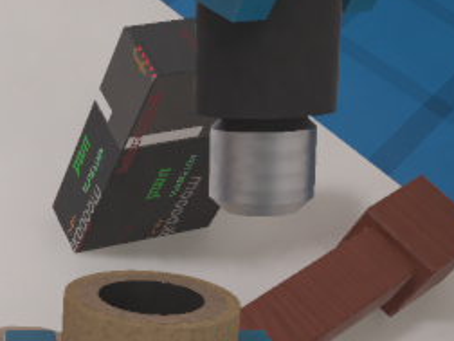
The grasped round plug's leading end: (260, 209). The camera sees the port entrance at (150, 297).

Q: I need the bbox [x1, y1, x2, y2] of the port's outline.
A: [97, 280, 204, 315]

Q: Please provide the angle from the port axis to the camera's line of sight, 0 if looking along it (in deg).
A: 71

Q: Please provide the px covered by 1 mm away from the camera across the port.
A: 2.4

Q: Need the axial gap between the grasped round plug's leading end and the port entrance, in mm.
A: 10.9

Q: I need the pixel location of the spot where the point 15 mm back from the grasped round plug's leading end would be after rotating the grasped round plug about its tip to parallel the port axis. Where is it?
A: (272, 104)

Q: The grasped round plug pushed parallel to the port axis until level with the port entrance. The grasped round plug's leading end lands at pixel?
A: (252, 282)

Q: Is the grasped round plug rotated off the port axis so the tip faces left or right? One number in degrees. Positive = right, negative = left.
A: 4

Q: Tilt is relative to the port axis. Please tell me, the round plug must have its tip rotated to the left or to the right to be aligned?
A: To the left.

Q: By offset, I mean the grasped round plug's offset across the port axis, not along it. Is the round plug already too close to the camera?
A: No

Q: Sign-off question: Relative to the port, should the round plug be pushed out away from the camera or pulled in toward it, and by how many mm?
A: In toward the camera, 11.2 mm

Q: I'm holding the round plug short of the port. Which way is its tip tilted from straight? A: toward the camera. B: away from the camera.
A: A
